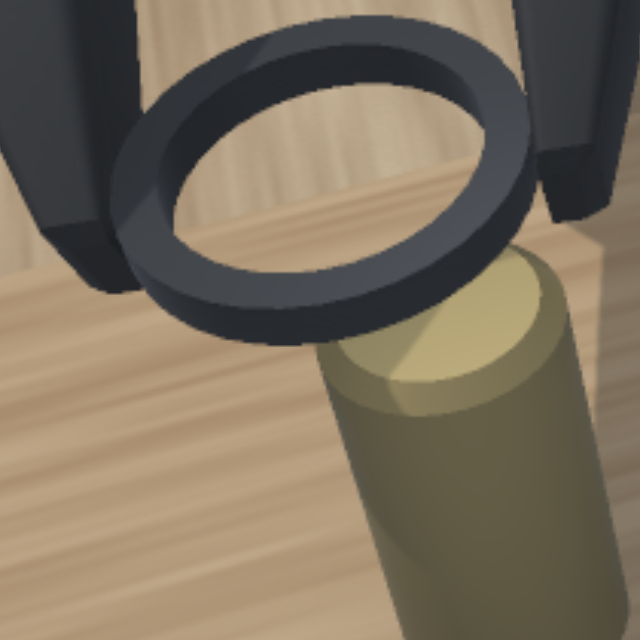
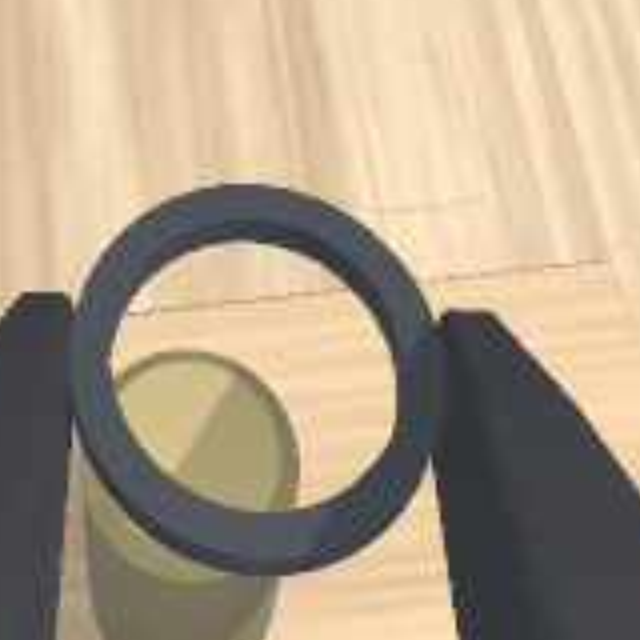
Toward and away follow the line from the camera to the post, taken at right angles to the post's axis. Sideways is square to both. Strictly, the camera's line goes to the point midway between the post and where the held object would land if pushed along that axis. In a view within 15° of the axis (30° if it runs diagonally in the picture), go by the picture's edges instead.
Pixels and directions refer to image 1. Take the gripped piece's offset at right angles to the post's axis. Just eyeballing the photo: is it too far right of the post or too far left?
It's too far left.
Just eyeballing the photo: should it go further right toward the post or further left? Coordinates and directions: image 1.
It should go further right.
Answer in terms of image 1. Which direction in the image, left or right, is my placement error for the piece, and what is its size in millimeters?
Left, 5.5 mm
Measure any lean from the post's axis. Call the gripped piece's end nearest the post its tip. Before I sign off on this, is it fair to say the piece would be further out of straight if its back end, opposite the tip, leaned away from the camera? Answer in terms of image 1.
No
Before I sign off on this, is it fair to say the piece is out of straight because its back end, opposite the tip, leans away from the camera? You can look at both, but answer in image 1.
No
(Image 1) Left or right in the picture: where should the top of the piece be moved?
Right
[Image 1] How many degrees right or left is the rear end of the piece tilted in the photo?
2° left.
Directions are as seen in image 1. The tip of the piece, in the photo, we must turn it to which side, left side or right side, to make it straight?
left
